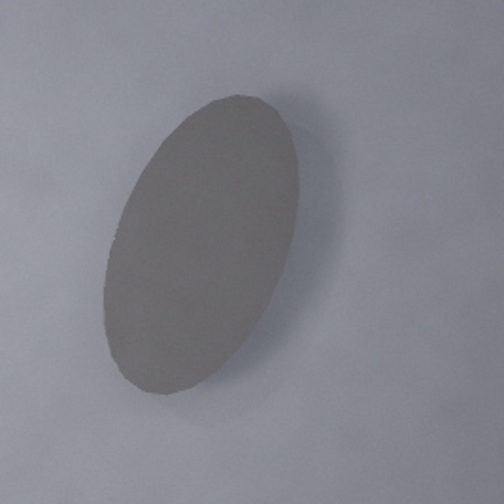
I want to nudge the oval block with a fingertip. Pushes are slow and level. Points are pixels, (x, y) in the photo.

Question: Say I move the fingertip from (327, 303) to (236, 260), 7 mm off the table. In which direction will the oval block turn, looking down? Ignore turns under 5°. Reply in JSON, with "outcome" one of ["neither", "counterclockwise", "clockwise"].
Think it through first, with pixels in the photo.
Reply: In the photo, it goes mostly left.
The center of mass is at (199, 243).
The push's line passes through the center of mass.
Pushing left, through the center of mass, slides it with almost no turn.
Answer: {"outcome": "neither"}
